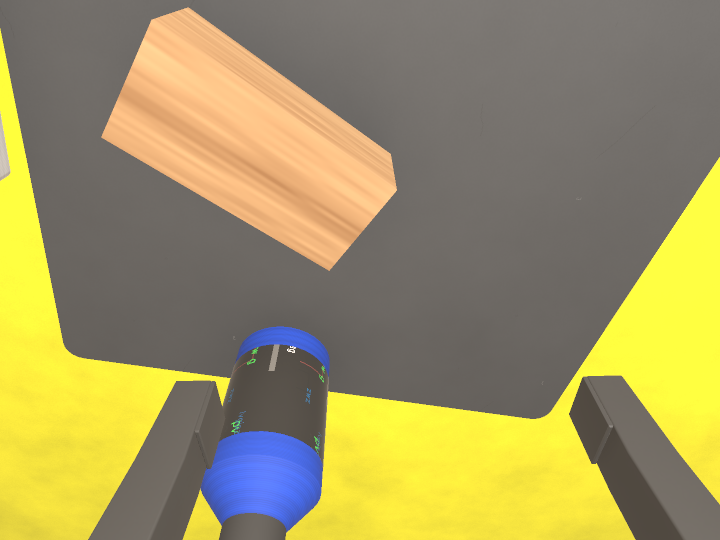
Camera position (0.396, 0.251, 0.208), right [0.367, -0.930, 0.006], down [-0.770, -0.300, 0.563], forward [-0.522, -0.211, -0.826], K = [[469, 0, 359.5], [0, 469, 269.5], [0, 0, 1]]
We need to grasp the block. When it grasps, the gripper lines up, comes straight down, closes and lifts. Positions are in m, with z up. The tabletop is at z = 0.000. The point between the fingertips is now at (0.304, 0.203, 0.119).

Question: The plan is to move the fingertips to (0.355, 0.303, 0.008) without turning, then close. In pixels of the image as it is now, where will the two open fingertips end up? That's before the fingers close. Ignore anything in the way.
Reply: (54, 14) and (318, 11)

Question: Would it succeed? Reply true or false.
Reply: false

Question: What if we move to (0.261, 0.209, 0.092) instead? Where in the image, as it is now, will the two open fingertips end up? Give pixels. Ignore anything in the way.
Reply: (198, 408) and (463, 405)

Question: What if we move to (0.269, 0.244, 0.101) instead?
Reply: (90, 392) and (388, 389)
